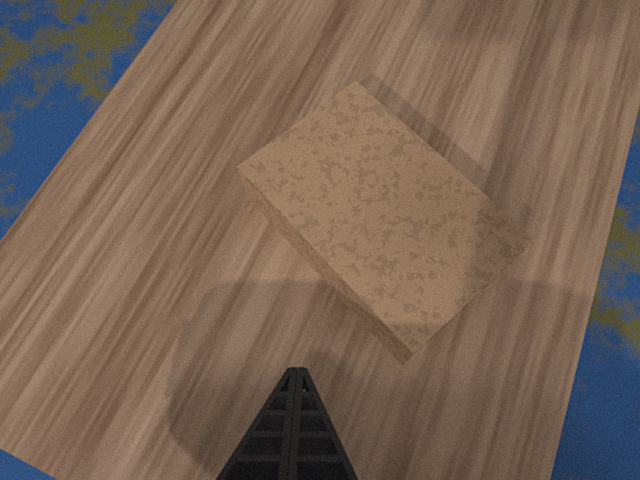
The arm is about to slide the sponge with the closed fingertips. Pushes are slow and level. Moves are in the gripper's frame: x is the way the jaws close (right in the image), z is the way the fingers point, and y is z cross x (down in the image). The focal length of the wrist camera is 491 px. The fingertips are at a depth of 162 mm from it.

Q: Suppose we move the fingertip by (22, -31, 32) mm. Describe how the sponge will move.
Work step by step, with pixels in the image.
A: The push goes from (297, 373) to (360, 247).
In the image, it goes mostly up.
The center of mass is at (377, 216). Projected to the push's height, it's at (379, 208).
The push's line passes through the center of mass.
Pushing up, through the center of mass, slides it with almost no turn.
Answer: It slides along with almost no turn.

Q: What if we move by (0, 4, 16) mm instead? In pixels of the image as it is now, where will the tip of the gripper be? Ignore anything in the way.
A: (300, 354)

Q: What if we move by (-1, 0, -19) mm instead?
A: (292, 415)
